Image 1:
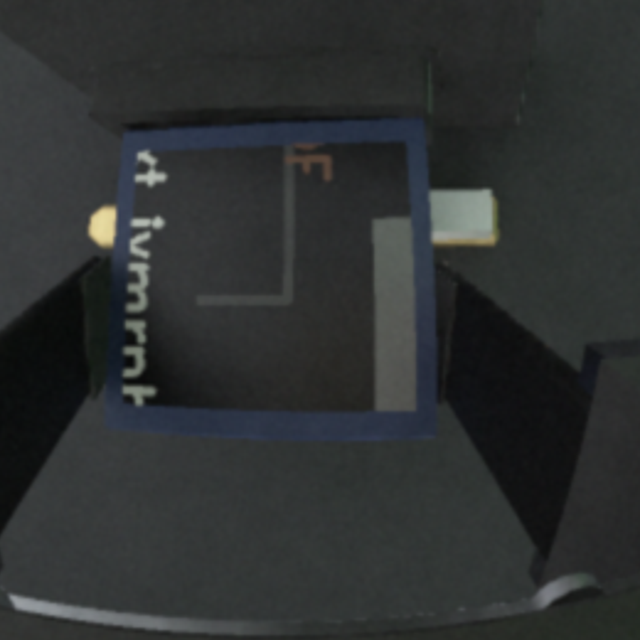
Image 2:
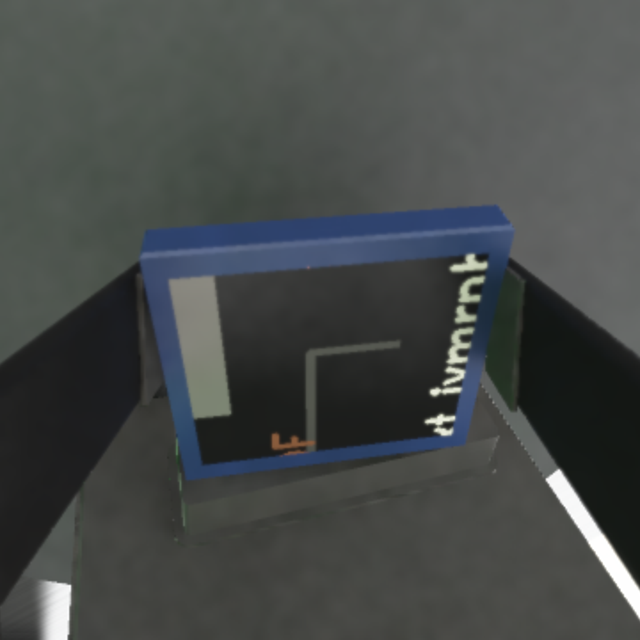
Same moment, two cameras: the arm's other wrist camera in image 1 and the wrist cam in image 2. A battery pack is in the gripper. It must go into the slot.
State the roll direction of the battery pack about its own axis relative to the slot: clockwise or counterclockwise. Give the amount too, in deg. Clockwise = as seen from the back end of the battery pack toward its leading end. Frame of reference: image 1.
9° clockwise
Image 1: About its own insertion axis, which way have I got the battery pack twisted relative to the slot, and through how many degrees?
Clockwise, through 9 degrees.
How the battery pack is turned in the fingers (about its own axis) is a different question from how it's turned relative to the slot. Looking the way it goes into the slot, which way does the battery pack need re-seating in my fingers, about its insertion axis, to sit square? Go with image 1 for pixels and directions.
Clockwise
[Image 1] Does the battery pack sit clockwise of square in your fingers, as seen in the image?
No
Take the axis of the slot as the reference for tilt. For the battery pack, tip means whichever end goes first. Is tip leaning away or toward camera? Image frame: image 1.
away
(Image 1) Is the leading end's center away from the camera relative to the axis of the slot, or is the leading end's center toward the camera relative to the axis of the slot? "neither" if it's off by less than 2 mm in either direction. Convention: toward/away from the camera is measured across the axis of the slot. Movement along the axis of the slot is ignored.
toward
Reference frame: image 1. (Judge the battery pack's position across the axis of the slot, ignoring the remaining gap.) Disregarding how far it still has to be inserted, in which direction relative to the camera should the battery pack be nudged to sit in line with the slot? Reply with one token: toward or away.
away
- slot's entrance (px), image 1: (255, 127)
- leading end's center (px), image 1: (270, 129)
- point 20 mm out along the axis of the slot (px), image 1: (244, 219)
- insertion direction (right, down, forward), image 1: [0.11, -0.97, 0.22]
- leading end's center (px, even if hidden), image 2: (327, 448)
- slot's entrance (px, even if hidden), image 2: (341, 427)
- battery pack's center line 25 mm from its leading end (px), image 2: (329, 369)
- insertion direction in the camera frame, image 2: [-0.11, 0.86, 0.50]
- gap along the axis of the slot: 3.1 mm
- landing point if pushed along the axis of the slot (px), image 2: (326, 457)
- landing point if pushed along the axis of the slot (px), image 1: (272, 114)
